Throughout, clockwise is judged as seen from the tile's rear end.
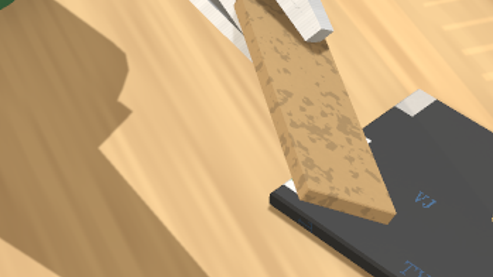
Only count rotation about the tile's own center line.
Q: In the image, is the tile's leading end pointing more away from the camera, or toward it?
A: Toward
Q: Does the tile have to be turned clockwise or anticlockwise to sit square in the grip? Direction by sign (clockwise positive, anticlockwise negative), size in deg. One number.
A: -20
